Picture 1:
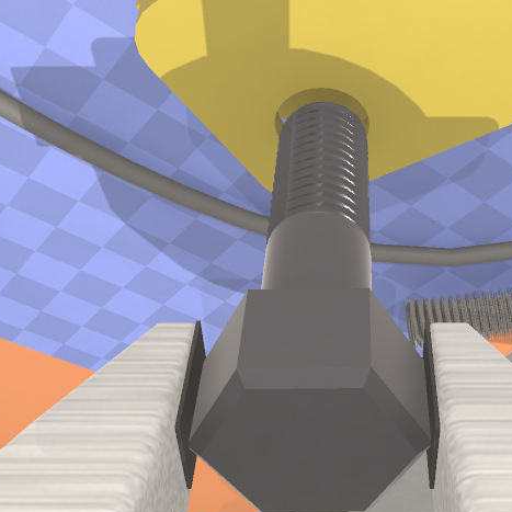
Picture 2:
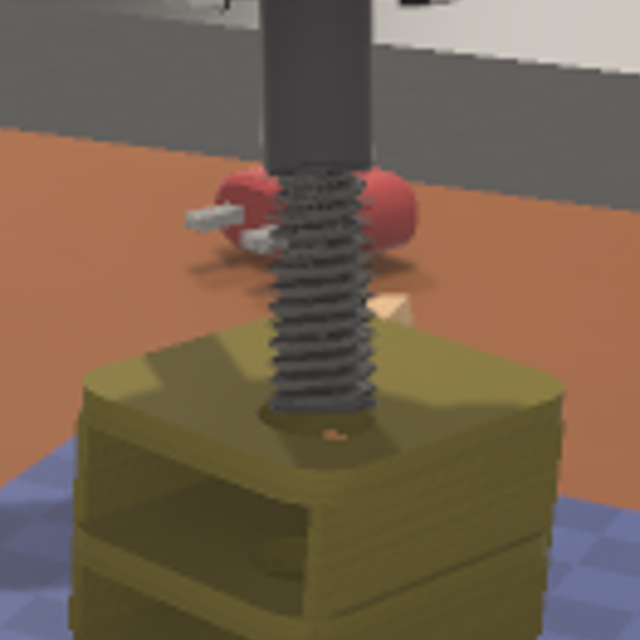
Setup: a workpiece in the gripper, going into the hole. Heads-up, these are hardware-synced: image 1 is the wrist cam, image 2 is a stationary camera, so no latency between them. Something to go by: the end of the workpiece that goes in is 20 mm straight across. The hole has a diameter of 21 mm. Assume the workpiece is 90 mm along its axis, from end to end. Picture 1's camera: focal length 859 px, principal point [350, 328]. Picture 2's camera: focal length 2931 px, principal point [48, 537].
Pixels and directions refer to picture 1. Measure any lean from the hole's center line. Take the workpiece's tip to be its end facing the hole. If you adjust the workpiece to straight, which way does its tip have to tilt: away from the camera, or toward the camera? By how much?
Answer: Toward the camera, 15 degrees
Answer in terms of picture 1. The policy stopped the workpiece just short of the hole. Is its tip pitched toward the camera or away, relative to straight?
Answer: Its tip is pitched away from the camera.
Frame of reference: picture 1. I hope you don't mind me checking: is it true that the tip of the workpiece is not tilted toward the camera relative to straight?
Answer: Yes
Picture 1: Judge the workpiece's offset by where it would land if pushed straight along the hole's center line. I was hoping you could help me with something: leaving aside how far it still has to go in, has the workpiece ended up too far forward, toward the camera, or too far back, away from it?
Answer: back
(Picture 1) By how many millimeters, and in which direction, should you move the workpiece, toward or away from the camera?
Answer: 2.2 mm toward the camera
